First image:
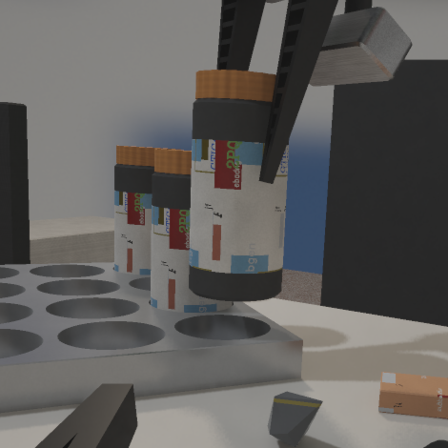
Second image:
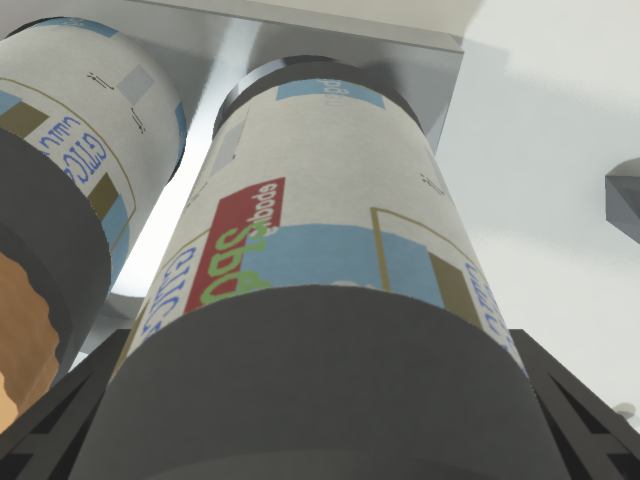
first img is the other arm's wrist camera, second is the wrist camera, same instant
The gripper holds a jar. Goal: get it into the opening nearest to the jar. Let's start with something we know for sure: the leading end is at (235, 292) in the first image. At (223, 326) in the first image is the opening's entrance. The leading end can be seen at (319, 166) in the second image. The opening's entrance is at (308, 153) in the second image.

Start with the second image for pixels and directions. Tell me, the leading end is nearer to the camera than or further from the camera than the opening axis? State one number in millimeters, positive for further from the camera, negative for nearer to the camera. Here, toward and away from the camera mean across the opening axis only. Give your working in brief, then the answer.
The second image: leading end at (319, 166), opening at (308, 153)
The first image: leading end at (235, 292), opening at (223, 326)
Let g be the gap along the axis, d the offset away from the second image's camera, and s the offset to the right in the second image
s ≈ 2.8 mm
In the second image it looks 2.7 mm out along the axis: 0.4 g + 0.92 d - 0.02 s = 2.7
In the first image it looks 17.3 mm out along the axis: 0.96 g - 0.12 d - 0.24 s = 17.3
Solving: g = 18.1 mm, d = -4.9 mm
Answer: -4.9
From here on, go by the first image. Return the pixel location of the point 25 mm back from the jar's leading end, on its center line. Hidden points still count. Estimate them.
(237, 242)
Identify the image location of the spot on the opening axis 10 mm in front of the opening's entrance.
(223, 307)
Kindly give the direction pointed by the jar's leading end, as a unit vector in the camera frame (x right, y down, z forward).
[-0.06, 0.98, 0.19]
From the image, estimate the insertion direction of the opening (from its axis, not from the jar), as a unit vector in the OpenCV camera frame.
[-0.06, 0.98, 0.19]
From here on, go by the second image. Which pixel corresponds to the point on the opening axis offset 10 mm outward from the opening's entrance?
(307, 170)
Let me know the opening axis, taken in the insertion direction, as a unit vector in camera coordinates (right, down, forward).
[0.00, -0.53, 0.85]
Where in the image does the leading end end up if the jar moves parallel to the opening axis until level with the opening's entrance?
(319, 135)
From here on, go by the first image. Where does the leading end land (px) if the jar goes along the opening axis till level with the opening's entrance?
(234, 326)
